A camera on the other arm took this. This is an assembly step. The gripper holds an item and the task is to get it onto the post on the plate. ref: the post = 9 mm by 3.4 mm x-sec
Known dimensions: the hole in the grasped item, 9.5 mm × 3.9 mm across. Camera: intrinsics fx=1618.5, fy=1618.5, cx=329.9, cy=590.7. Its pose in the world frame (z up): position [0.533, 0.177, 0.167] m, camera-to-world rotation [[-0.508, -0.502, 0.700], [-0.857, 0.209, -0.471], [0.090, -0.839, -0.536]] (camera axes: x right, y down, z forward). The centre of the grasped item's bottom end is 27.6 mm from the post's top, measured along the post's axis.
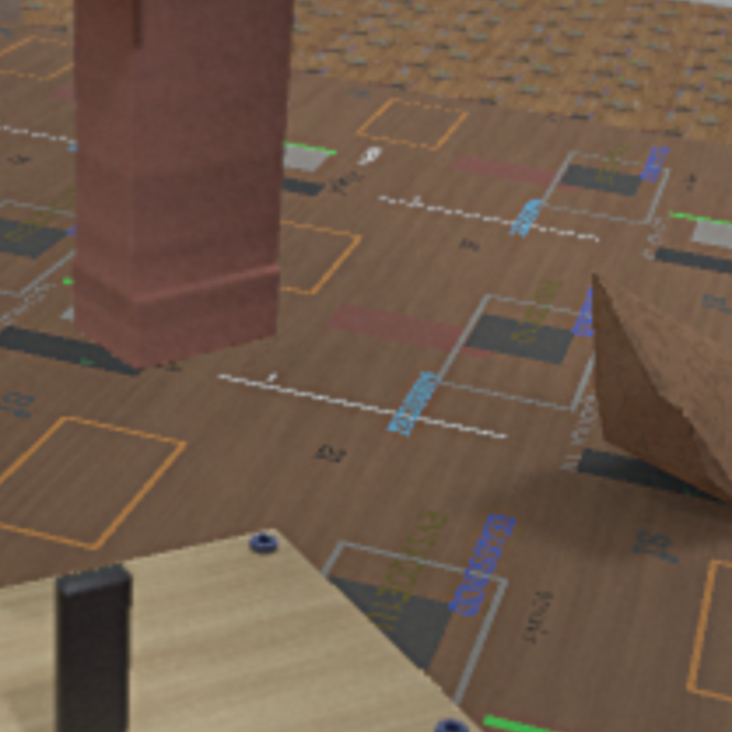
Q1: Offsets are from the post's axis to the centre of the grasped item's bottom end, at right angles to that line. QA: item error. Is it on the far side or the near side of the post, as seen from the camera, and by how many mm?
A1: Far side, 8.1 mm

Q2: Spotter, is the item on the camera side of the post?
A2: No

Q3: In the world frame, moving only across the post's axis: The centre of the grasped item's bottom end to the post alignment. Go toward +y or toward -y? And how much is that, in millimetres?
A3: +y, 11.2 mm

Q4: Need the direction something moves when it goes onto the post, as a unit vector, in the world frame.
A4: [0.00, 0.00, -1.00]

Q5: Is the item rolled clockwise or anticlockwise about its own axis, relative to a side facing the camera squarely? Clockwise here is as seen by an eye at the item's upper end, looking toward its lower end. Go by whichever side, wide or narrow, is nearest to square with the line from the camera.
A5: Anticlockwise

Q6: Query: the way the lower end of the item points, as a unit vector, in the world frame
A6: [0.00, -0.01, -1.00]

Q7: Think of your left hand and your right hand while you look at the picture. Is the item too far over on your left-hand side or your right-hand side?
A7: It's too far over on the right-hand side.

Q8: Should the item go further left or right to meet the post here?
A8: left

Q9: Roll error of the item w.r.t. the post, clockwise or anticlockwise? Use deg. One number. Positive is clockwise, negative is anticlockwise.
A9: -9

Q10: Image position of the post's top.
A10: (93, 572)

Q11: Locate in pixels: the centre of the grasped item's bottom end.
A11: (175, 331)

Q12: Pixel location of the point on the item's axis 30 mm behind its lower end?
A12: (183, 62)

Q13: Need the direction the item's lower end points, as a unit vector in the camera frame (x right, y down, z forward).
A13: [-0.08, 0.84, 0.54]

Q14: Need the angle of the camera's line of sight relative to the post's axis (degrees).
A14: 58°

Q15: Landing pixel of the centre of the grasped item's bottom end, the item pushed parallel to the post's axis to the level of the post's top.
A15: (166, 539)
